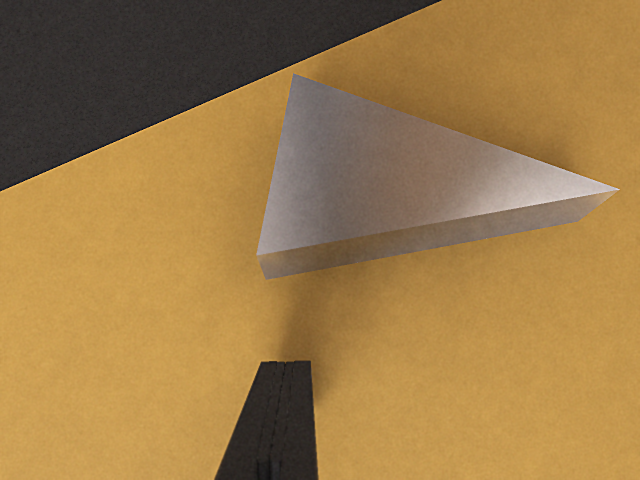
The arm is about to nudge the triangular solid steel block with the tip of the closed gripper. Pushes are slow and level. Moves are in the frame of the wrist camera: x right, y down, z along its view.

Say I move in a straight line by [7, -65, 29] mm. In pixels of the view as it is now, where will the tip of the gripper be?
[312, 188]

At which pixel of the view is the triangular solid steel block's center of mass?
[382, 184]

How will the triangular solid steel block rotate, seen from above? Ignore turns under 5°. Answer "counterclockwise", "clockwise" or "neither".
clockwise

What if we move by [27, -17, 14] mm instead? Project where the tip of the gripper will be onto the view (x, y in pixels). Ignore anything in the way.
[370, 324]

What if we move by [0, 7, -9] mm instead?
[283, 426]
